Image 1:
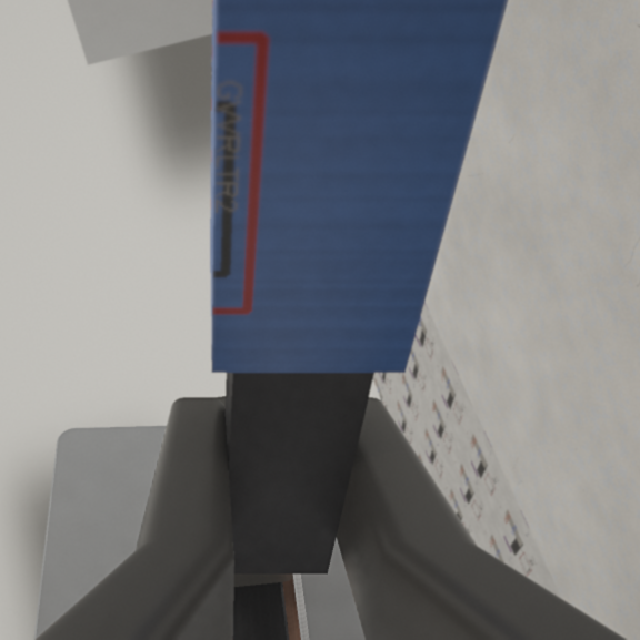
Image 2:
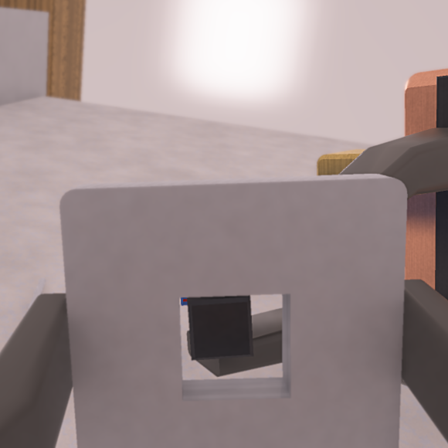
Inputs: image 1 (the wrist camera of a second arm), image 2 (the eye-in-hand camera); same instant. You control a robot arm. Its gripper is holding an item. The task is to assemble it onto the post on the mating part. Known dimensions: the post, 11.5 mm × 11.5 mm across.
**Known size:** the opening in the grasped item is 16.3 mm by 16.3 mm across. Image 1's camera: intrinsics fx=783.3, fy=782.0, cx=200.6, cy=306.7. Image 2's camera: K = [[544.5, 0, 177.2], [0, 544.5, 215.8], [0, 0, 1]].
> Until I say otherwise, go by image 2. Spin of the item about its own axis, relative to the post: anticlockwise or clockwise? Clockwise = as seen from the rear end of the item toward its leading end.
clockwise
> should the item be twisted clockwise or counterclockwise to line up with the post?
counterclockwise
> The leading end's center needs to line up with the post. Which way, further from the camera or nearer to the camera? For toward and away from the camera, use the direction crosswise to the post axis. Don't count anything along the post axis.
further
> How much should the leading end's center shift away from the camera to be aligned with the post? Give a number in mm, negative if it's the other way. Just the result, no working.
3.6
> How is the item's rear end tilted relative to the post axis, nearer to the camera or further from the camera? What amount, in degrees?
0 degrees
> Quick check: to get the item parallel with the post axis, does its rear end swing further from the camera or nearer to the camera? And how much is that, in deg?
0 degrees
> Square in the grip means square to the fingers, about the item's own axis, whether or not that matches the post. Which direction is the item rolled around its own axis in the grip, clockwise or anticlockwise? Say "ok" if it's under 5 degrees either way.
ok
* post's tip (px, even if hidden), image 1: (272, 530)
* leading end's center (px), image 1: (236, 581)
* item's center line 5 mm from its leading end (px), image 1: (235, 598)
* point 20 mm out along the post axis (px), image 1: (262, 607)
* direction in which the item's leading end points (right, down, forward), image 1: [0.00, -0.71, -0.71]
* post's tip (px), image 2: (221, 330)
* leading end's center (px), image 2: (231, 331)
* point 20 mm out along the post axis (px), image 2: (232, 382)
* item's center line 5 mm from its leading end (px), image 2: (234, 343)
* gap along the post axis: 10.4 mm
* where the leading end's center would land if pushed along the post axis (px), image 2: (225, 309)
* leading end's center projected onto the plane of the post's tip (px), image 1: (239, 539)
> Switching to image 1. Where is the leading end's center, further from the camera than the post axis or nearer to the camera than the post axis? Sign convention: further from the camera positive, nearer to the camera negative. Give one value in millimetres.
-1.6
